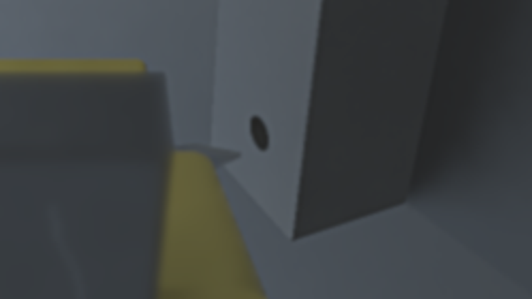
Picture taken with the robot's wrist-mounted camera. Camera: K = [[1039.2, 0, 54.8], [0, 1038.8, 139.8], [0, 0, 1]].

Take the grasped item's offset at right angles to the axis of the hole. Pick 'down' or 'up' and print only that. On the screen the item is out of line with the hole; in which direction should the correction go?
up
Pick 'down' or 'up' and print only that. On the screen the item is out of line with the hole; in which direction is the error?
down
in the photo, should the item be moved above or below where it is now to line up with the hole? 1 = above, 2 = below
1
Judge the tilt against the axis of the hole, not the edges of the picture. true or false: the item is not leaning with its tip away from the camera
false
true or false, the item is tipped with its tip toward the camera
false
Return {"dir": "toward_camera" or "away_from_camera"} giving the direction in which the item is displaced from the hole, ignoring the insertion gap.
{"dir": "toward_camera"}
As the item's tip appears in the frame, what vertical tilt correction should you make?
Tip tilted up
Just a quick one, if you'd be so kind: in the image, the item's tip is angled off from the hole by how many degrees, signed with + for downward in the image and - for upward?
+8°
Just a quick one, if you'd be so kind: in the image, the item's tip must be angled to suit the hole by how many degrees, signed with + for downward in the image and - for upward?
-8°
